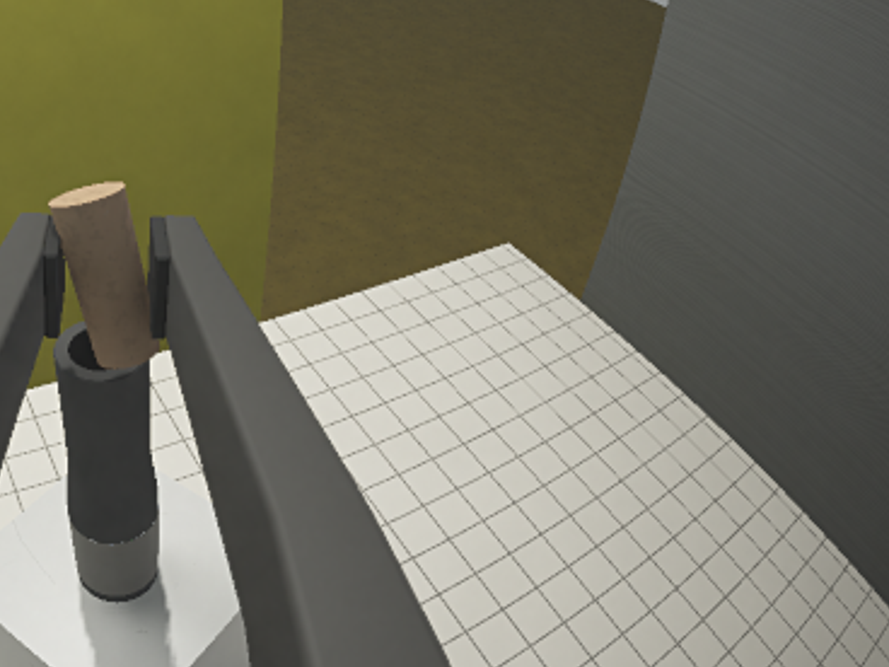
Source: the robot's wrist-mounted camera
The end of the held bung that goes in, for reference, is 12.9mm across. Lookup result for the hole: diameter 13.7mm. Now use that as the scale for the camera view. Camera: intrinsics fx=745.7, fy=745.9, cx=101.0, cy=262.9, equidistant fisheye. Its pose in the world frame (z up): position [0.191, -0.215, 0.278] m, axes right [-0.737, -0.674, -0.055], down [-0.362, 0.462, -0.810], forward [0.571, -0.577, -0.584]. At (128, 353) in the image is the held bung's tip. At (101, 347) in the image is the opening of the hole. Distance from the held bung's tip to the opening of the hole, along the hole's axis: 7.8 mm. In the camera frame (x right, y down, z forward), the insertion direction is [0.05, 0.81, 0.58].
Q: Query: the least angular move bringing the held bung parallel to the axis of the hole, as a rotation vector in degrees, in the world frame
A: [-6, -21, 0]
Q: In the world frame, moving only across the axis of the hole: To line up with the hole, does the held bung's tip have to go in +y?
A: no
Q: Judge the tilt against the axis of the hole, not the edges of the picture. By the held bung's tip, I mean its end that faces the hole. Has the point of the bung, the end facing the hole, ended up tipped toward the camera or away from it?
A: Toward the camera
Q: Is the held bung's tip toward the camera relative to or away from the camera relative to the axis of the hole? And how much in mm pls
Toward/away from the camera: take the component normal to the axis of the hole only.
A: 10.7 mm toward
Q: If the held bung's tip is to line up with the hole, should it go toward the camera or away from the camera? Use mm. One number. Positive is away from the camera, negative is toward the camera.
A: +10.7
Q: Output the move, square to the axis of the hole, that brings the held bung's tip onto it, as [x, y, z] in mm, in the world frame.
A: [11.2, -4.1, 0.0]
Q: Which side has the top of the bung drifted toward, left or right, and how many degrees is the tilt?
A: Left, 11°
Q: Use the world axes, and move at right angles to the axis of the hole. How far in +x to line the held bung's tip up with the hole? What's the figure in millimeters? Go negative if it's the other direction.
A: +11.2
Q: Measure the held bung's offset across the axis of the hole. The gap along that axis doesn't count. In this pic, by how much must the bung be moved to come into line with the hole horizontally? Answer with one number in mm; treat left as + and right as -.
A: +5.2 mm
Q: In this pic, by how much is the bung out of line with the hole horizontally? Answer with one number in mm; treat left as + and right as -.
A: -5.2 mm
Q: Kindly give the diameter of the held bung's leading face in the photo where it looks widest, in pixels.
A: 64
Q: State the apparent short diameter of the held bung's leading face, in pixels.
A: 26
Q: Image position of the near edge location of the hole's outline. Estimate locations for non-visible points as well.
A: (102, 370)
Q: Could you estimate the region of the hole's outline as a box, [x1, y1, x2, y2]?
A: [68, 325, 134, 370]
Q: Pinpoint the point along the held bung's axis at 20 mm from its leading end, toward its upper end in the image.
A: (102, 253)
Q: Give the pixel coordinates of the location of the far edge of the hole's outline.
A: (100, 325)
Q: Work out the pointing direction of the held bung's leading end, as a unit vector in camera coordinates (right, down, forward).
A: [0.25, 0.93, 0.29]
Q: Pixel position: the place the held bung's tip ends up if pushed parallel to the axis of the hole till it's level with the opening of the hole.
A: (129, 382)
